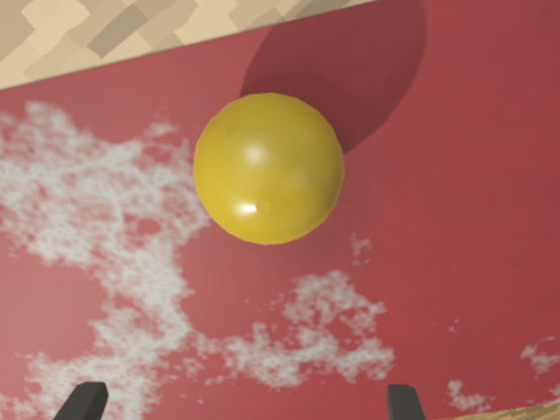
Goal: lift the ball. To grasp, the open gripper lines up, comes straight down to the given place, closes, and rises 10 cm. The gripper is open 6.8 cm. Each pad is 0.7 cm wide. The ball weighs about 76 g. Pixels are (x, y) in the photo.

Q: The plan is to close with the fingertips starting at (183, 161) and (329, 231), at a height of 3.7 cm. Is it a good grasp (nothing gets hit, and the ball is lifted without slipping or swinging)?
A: Yes
